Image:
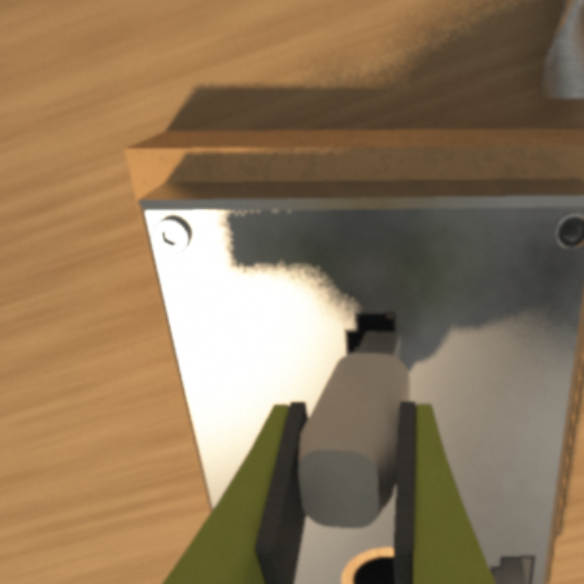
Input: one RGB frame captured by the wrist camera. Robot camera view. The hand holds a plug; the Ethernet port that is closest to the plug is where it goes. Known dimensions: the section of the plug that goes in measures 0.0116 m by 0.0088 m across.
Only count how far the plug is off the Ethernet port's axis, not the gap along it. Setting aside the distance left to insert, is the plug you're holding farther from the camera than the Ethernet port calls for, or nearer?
Farther
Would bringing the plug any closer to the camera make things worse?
No
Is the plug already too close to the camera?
No
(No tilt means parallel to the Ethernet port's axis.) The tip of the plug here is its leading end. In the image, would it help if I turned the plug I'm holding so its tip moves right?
No
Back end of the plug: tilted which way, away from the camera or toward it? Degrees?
Toward the camera, 2°
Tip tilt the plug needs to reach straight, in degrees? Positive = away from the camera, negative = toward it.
-2°
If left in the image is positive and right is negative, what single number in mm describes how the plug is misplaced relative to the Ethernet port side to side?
-1.7 mm
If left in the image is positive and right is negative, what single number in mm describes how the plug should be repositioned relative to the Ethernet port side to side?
+1.7 mm
